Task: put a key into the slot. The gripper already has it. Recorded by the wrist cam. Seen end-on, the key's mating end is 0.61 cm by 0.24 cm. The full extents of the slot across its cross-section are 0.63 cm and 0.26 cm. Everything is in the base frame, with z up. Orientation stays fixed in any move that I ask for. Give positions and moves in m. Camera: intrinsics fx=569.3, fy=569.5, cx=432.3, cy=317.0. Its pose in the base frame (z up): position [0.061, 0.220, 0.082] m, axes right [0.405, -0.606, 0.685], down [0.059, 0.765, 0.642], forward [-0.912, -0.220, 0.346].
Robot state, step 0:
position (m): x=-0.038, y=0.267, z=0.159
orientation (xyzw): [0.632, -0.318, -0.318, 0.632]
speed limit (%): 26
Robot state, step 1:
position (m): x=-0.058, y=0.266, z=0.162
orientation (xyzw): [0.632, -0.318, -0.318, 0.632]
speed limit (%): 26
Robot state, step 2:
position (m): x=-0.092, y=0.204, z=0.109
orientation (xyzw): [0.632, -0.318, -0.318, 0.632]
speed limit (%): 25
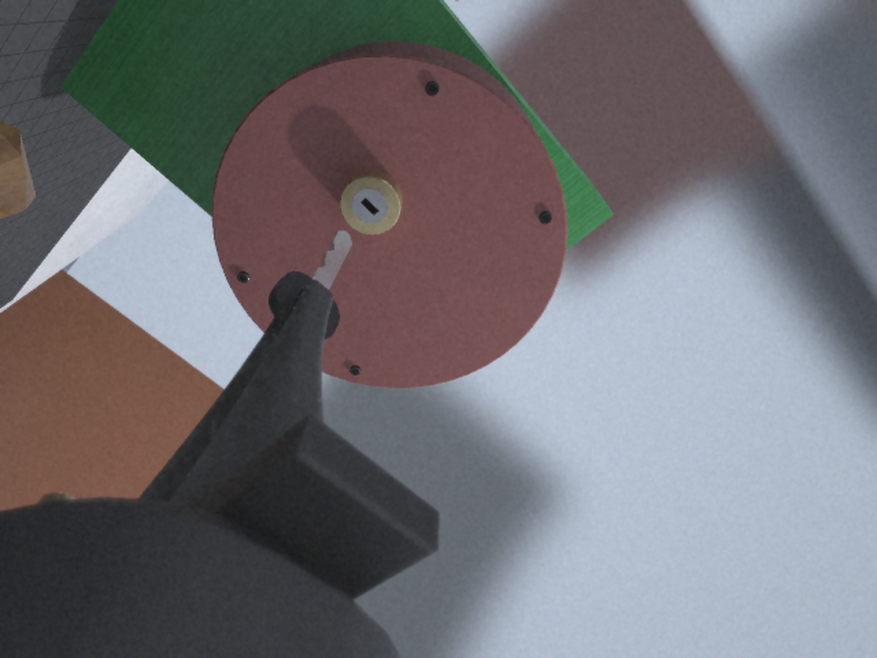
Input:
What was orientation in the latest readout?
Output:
[0.632, -0.318, -0.318, 0.632]

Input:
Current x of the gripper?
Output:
-0.092 m

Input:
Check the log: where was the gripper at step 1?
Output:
x=-0.058, y=0.266, z=0.162
